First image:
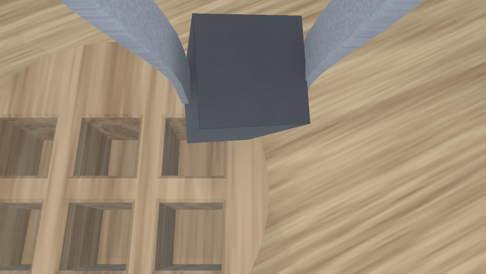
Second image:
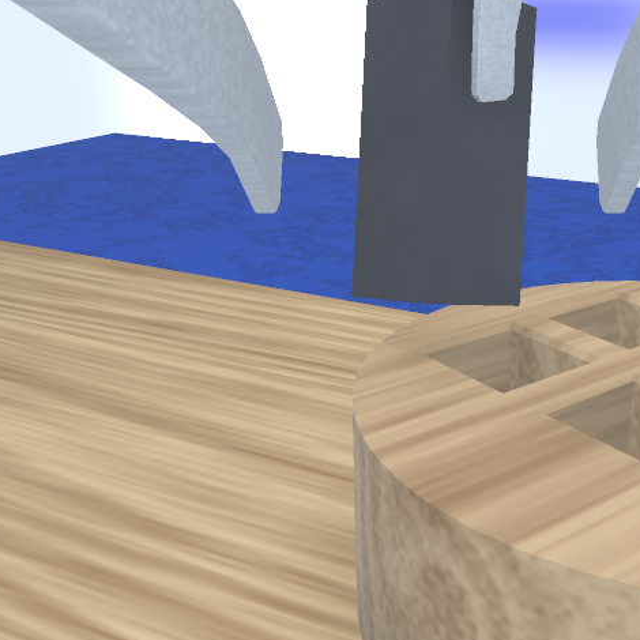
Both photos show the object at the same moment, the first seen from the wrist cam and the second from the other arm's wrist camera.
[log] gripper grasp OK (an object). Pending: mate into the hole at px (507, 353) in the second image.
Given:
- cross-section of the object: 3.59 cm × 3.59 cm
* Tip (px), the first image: (216, 110)
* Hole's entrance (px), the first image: (193, 145)
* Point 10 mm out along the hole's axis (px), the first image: (190, 140)
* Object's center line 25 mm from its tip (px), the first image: (222, 103)
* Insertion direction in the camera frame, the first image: [0.00, 0.30, 0.96]
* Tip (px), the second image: (435, 301)
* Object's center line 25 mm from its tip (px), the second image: (440, 218)
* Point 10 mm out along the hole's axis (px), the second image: (508, 323)
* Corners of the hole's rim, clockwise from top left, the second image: (421, 349), (510, 324), (593, 358), (503, 389)
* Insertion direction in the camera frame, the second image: [-0.01, 0.94, 0.34]
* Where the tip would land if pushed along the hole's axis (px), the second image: (435, 351)
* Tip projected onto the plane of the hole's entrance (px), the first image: (218, 120)

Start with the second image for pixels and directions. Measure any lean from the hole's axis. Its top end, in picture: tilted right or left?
right

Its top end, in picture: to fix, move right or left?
left

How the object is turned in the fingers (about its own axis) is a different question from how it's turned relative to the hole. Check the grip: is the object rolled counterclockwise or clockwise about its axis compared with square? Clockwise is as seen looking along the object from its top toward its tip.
Counterclockwise

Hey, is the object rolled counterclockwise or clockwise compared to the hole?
Counterclockwise

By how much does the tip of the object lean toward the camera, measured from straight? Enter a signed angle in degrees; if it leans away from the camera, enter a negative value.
18°

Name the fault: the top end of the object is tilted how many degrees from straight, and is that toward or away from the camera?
18 degrees away from the camera

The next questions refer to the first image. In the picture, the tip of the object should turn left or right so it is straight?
right

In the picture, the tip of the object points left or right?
left
